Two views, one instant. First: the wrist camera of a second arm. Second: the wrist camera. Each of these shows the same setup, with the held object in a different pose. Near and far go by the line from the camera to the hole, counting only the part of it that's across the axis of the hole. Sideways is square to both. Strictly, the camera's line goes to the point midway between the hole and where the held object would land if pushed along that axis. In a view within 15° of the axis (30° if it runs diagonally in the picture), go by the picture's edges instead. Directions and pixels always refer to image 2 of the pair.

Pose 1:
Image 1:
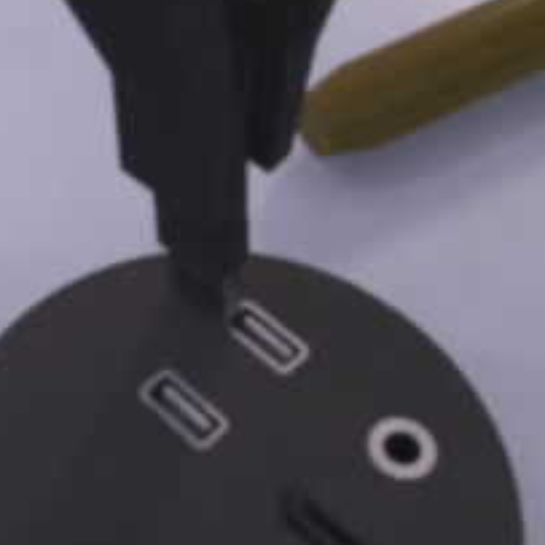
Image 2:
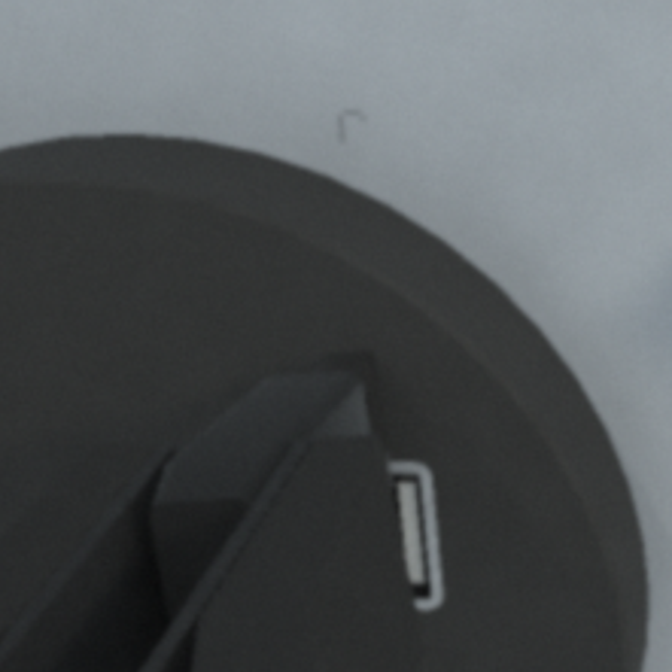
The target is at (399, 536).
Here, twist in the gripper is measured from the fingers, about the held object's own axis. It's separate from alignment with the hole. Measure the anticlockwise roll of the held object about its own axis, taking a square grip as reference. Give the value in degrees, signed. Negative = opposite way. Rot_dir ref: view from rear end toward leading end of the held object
0.4

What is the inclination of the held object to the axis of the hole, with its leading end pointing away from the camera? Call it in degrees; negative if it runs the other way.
7.9
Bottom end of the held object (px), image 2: (357, 421)
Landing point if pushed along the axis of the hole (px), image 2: (360, 417)

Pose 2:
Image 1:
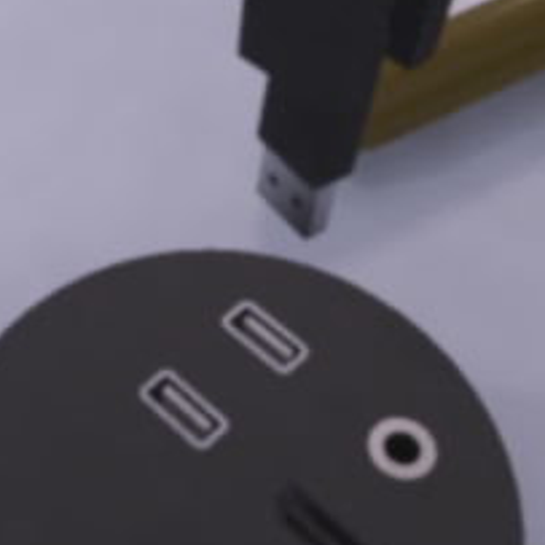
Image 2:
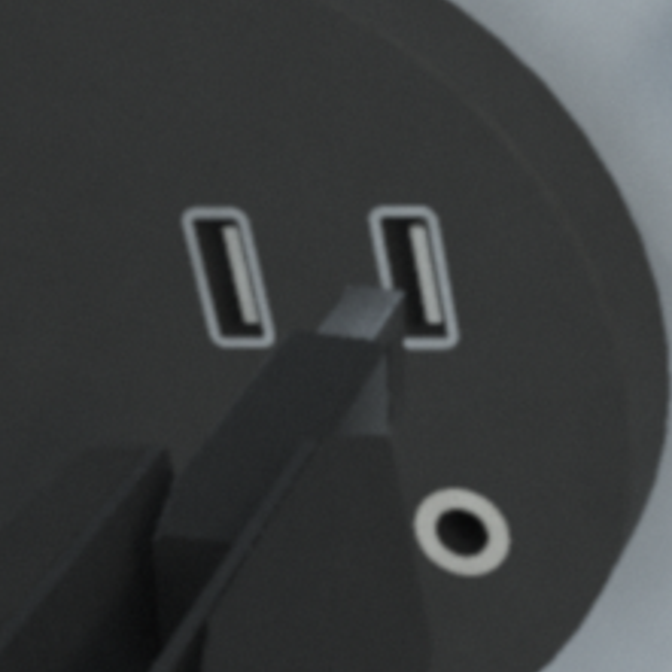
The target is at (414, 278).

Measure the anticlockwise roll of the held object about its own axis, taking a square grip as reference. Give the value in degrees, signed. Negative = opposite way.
-10.0
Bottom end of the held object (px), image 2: (377, 354)
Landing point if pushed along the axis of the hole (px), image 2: (474, 251)

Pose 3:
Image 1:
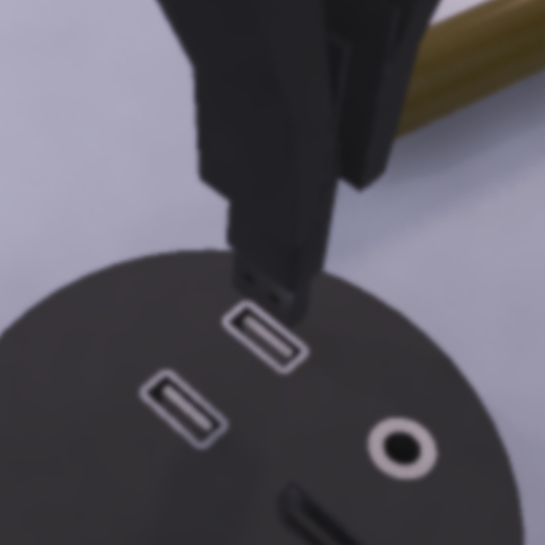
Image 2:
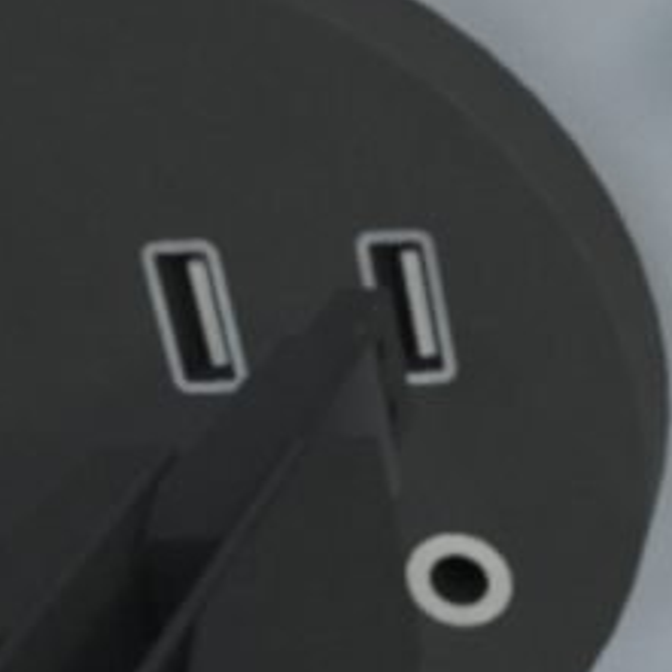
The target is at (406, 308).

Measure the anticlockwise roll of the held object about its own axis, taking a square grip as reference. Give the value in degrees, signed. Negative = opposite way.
0.0

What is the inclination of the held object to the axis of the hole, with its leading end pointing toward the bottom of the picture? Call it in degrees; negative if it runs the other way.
0.0
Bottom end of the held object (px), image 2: (377, 354)
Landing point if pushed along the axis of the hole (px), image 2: (406, 308)
